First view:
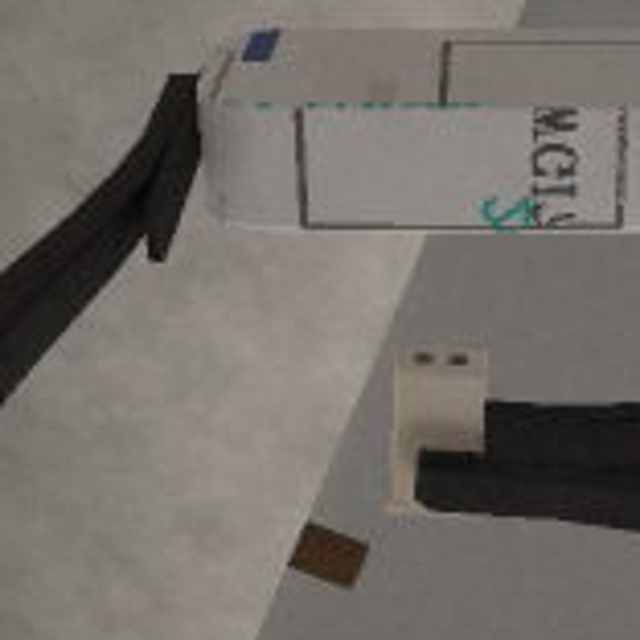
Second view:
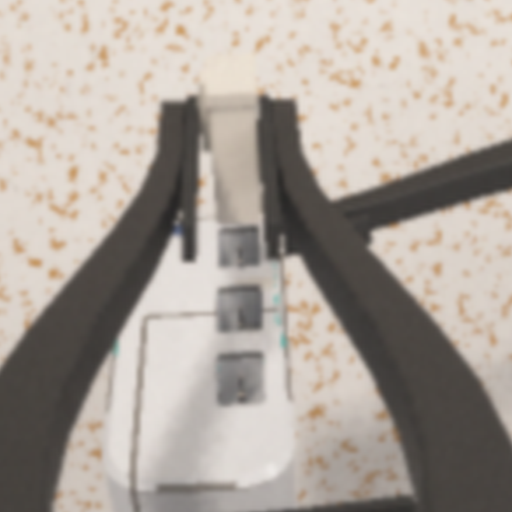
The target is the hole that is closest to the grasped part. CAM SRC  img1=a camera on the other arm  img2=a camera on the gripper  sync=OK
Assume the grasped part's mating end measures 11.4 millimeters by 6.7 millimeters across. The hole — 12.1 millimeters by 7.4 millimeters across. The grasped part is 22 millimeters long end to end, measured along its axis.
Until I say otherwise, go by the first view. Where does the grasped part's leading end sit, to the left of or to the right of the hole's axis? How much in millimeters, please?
0.4 mm right
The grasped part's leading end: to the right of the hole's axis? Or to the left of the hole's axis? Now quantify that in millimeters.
0.4 mm right
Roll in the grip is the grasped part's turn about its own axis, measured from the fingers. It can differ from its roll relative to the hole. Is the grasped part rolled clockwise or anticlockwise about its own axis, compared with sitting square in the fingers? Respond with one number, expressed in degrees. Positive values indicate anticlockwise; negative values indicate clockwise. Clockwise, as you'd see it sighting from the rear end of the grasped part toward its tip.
0
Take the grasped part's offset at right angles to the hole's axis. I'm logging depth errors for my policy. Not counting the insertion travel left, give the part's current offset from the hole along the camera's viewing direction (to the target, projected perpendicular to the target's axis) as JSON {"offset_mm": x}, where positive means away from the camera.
{"offset_mm": -1.3}
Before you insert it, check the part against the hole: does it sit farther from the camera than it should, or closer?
Closer
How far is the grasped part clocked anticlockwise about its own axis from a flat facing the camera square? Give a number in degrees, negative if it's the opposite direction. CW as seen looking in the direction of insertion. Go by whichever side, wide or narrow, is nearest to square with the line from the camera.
1
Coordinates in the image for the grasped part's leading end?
(441, 359)
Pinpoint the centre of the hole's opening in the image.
(436, 208)
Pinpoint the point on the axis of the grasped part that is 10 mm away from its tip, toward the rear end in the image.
(438, 425)
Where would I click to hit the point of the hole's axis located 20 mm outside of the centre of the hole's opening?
(438, 351)
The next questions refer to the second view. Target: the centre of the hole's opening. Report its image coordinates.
(239, 307)
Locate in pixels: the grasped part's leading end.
(238, 204)
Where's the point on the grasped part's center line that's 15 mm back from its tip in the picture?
(233, 116)
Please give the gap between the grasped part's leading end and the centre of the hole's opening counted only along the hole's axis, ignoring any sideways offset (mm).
20.4
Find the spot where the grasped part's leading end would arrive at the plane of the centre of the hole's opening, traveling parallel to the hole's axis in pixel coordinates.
(247, 308)
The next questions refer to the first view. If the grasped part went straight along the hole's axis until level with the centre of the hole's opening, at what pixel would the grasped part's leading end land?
(439, 213)
